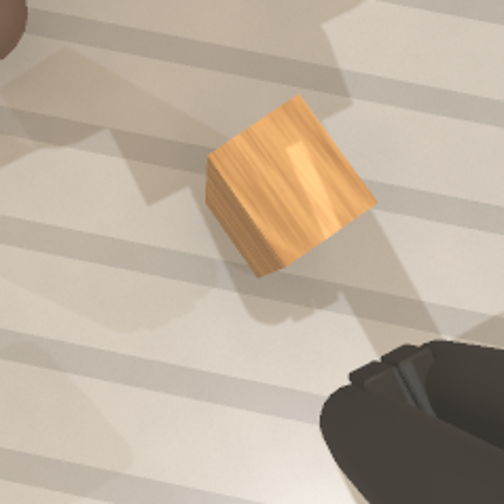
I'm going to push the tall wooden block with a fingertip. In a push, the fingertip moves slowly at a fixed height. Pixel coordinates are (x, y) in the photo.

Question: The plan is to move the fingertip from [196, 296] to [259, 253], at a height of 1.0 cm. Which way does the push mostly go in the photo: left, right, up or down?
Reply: right

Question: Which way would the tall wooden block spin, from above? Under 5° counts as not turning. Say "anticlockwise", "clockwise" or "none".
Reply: anticlockwise
